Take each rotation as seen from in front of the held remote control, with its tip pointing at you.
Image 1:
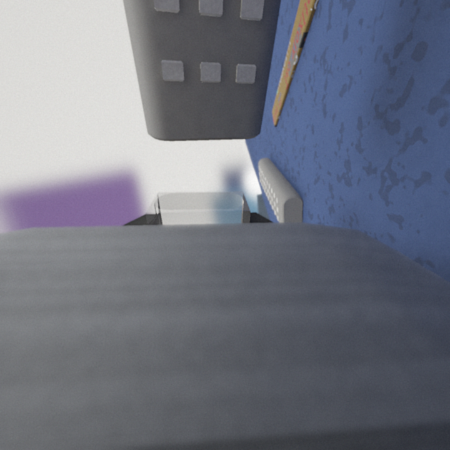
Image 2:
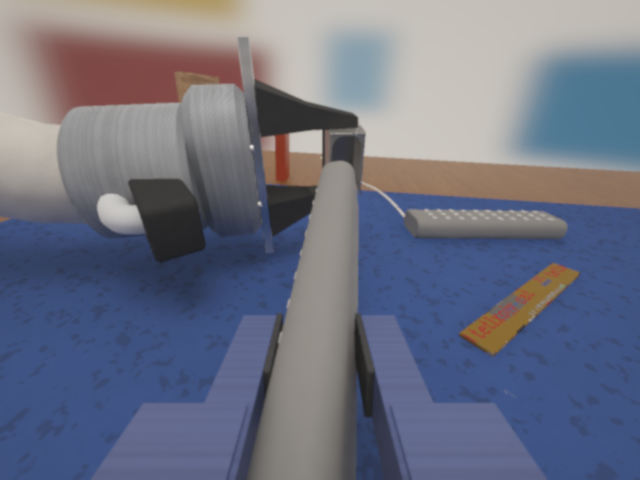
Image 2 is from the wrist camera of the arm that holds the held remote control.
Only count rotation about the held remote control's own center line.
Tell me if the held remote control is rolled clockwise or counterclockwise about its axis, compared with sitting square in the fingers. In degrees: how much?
Clockwise, 10°

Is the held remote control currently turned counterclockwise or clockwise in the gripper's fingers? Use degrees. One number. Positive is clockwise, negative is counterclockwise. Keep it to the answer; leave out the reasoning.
+10
